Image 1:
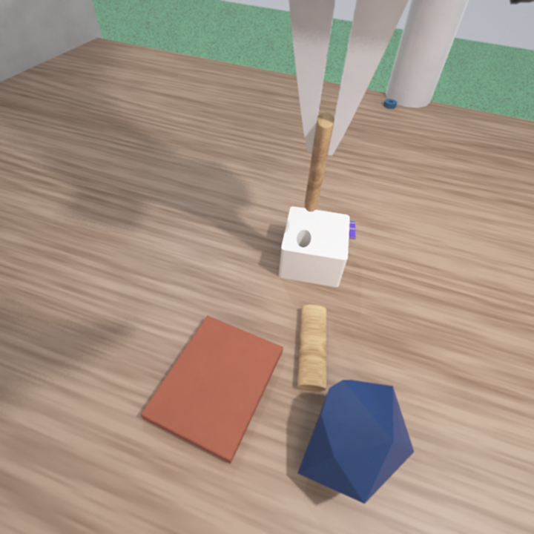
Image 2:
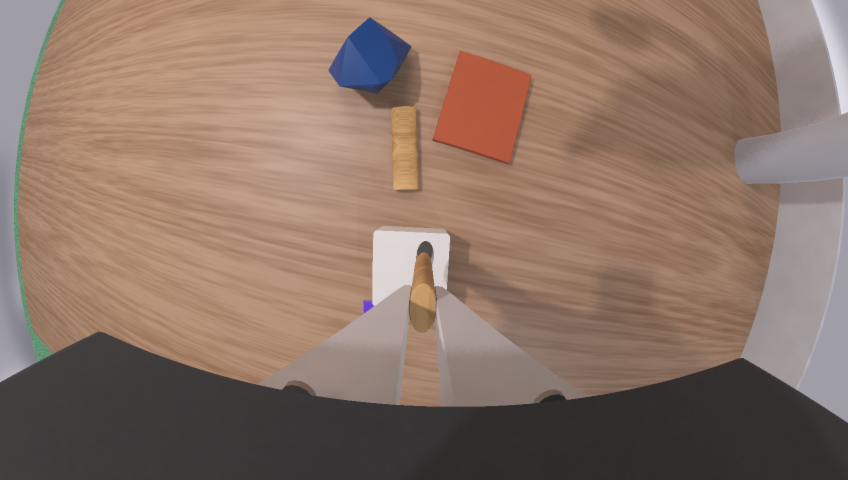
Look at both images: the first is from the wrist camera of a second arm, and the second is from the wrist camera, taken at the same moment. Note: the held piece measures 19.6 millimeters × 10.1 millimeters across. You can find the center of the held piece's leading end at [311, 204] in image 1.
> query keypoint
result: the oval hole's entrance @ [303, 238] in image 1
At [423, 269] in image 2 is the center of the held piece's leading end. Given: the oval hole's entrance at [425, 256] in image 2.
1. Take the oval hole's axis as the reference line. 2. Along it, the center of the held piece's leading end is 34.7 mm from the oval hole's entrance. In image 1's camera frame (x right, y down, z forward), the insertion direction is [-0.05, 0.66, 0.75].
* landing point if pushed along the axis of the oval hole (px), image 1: [305, 238]
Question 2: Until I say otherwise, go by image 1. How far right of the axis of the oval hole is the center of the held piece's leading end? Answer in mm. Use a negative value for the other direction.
1.2
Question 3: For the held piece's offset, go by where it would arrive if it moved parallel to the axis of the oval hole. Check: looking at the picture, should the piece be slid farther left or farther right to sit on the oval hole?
Farther left
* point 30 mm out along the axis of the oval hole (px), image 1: [308, 209]
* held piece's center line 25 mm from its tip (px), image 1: [316, 175]
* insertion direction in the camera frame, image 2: [0.00, -0.13, 0.99]
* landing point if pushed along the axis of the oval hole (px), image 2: [423, 257]
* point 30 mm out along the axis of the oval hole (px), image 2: [425, 266]
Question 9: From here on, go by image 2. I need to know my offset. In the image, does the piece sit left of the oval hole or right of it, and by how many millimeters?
Left of it, 1.2 mm
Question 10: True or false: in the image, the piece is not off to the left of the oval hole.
False
